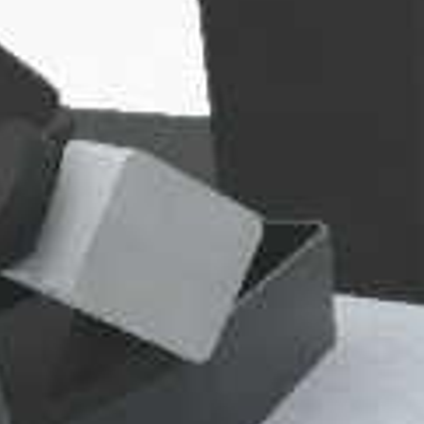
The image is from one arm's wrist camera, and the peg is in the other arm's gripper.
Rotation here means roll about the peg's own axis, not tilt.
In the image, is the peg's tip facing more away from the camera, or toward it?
toward
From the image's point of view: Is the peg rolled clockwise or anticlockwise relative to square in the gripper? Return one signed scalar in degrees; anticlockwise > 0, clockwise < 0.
8
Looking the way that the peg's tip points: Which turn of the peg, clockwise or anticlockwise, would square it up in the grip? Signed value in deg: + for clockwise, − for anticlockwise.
-8
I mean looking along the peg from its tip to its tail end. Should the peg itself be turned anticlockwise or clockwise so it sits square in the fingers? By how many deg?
8° clockwise
